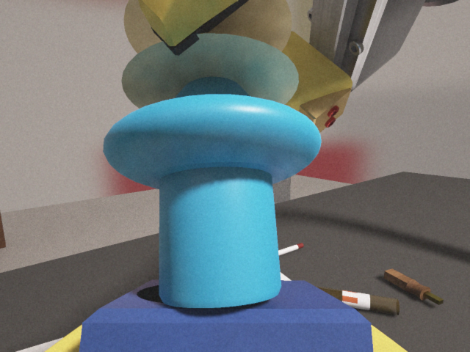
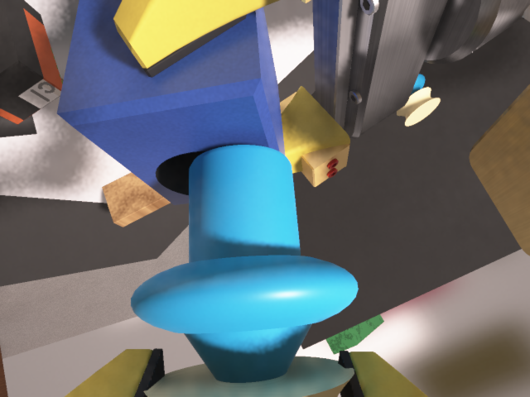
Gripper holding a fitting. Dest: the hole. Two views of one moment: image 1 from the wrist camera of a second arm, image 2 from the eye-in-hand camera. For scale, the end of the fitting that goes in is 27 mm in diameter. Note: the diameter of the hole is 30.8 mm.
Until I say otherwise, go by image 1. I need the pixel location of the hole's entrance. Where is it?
(199, 290)
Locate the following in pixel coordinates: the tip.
(221, 294)
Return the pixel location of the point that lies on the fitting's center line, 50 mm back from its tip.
(212, 92)
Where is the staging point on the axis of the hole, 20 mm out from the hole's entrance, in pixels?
(202, 213)
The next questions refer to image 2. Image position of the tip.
(240, 167)
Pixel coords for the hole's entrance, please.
(211, 177)
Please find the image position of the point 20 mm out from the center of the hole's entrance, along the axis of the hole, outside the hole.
(212, 245)
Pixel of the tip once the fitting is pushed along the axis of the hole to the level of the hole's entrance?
(240, 163)
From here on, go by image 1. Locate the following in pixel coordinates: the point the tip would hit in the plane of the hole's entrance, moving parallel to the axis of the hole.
(221, 299)
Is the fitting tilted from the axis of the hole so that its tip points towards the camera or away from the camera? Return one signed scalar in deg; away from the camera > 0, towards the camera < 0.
-0.9
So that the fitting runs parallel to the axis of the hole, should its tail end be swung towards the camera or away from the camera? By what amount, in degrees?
Towards, 0.9°
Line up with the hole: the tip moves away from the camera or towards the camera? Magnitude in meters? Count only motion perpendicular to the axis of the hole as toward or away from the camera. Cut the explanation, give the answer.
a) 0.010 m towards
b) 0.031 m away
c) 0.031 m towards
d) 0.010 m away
d
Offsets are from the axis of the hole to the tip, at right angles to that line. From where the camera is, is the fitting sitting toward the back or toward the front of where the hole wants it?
front
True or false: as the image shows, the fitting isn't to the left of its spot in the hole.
True
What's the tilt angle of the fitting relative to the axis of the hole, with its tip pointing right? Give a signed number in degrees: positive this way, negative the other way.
+3.5
